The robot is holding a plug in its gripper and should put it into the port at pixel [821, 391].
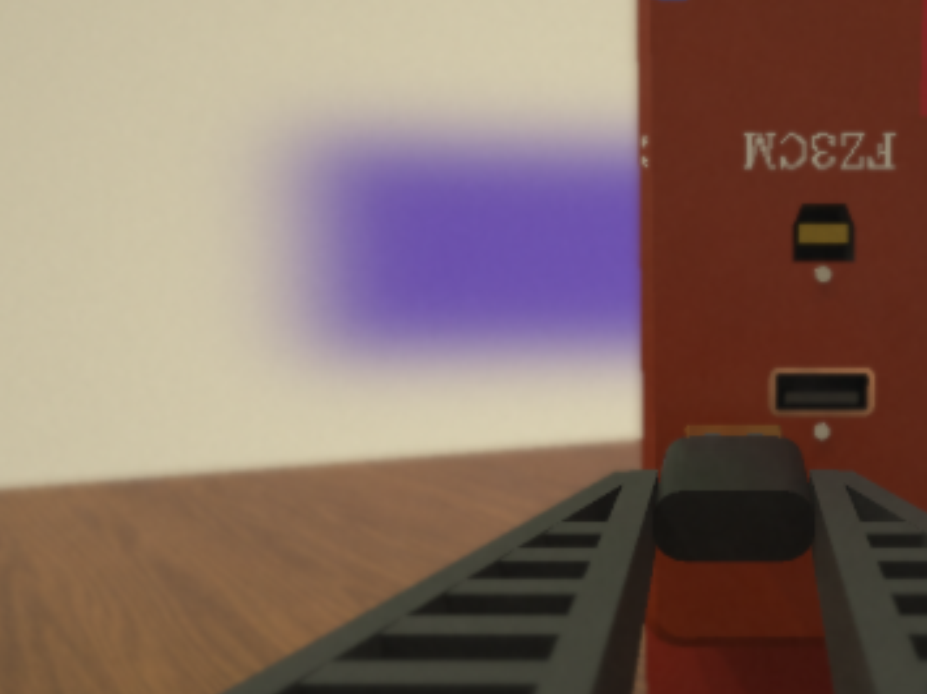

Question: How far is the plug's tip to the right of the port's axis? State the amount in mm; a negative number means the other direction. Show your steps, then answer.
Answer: Leading end at (733, 442), port at (821, 391)
Gap along the axis ≈ 7.8 mm
Pushed straight in, it lands at (732, 435)
Its miss has a component of 88.8 px to the left
Scale that way ≈ 7.5 px/mm
Offset = 88.8 / 7.5 = 11.8 mm
=> -11.8

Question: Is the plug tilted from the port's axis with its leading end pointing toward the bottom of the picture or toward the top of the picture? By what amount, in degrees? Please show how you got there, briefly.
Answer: Leading end at (733, 442)
30 mm back along its center line: (733, 510)
If it were straight, that would be at (737, 475)
The difference has a component of 34.8 px toward the bottom of the picture
At about 9.57 px/mm, that's 34.8 / 9.57 = 3.6 mm
Its tail end leans asin(3.6 / 30) = 7° that way, so its leading end points toward the top of the picture
=> 7° up

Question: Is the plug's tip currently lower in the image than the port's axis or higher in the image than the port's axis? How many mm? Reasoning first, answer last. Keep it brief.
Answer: Leading end at (733, 442), port at (821, 391)
Gap along the axis ≈ 7.8 mm
Pushed straight in, it lands at (732, 435)
Its miss has a component of 43.2 px toward the bottom of the picture
Scale that way ≈ 7.48 px/mm
Offset = 43.2 / 7.48 = 5.8 mm
=> 5.8 mm lower
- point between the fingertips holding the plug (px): (733, 500)
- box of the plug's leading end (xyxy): [686, 424, 781, 459]
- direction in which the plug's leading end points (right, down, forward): [0.00, -0.27, 0.96]
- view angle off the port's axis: 7°
